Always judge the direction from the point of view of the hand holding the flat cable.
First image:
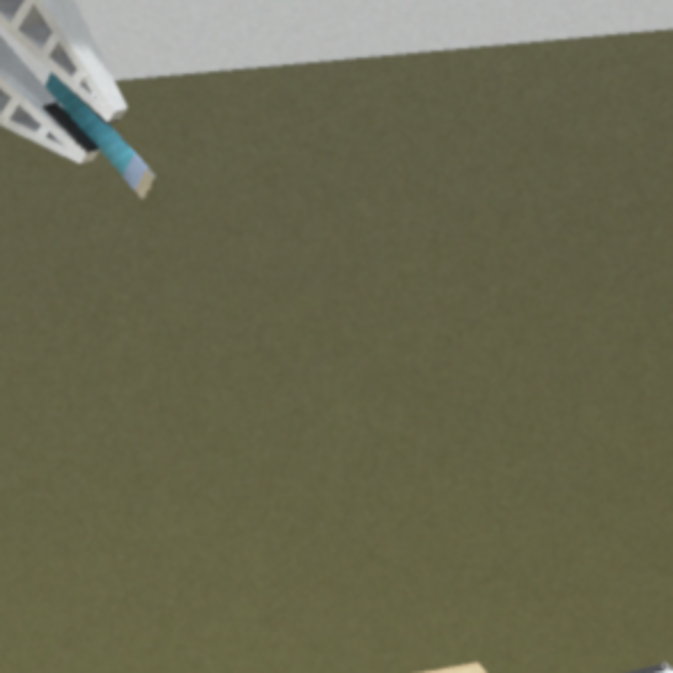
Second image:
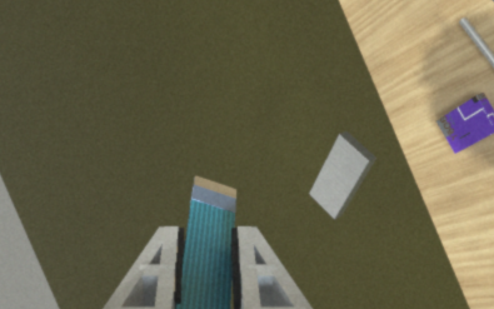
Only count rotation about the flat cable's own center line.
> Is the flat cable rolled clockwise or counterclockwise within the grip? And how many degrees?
20° clockwise

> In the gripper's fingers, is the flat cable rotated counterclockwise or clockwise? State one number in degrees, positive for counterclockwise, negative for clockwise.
-20
